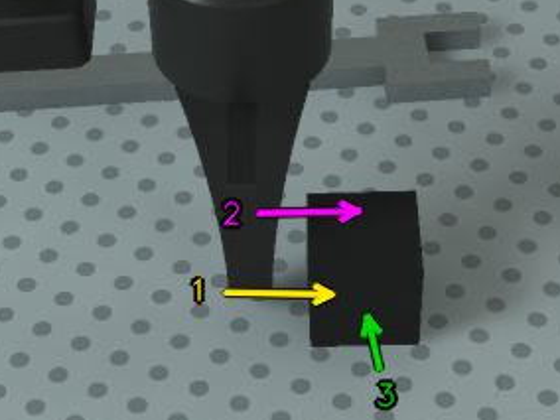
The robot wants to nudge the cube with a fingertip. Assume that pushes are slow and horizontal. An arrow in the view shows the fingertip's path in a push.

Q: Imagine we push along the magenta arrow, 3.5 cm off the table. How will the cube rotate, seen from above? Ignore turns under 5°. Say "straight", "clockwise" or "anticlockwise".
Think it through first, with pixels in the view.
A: The push goes from (259, 213) to (357, 210).
In the view, it goes mostly right.
The center of mass is at (363, 269). Projected to the push's height, it's at (363, 244).
The push's line passes above the center of mass.
Pushing right, above the center of mass, turns it clockwise.
Answer: clockwise
